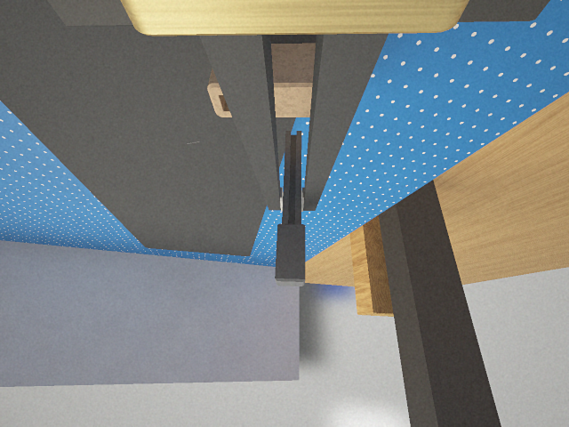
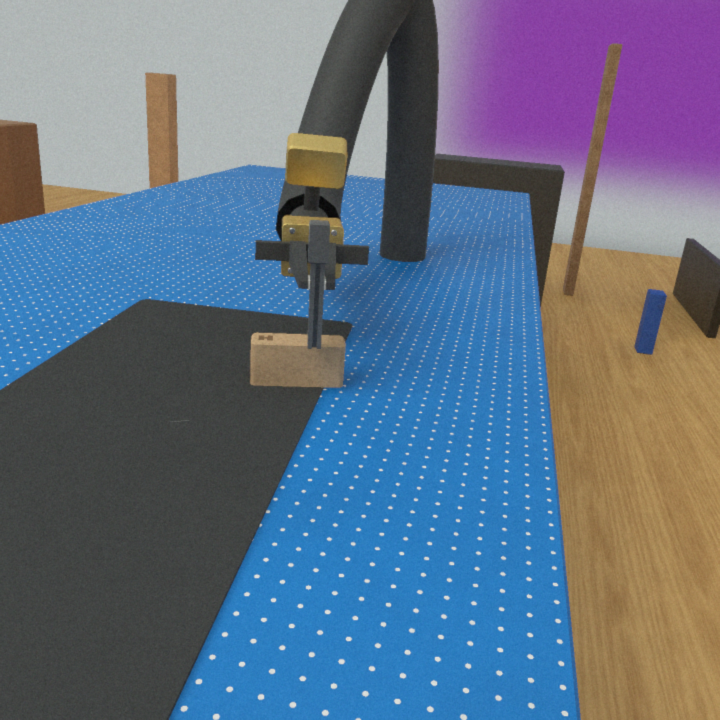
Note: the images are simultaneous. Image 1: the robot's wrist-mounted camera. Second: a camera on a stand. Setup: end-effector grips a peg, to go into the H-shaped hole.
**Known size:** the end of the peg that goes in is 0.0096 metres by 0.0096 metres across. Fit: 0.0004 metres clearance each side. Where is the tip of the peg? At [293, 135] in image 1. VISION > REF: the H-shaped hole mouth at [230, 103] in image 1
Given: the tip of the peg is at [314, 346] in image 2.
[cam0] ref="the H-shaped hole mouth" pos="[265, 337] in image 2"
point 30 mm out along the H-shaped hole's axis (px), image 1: [223, 146]
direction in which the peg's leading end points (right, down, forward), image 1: [0.03, -0.90, 0.44]
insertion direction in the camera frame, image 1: [0.03, -0.90, 0.43]
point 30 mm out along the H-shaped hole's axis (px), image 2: [266, 299]
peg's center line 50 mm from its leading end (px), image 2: [317, 279]
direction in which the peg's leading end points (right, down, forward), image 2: [-0.07, 0.93, 0.35]
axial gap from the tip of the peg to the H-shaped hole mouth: 2.4 mm
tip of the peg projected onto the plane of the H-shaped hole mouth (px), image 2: [313, 349]
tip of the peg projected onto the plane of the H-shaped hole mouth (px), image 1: [293, 132]
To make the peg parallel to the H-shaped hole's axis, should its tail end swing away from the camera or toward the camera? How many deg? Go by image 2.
toward, 0.7°
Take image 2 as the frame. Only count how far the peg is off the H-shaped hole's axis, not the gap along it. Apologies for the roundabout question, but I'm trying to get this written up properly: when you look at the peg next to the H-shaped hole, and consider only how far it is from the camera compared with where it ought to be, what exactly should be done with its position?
Move it farther from the camera
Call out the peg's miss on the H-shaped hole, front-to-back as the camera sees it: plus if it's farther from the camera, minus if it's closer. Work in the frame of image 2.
-21.3 mm
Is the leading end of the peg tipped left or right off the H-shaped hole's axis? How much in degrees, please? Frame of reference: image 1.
right, 0.5°
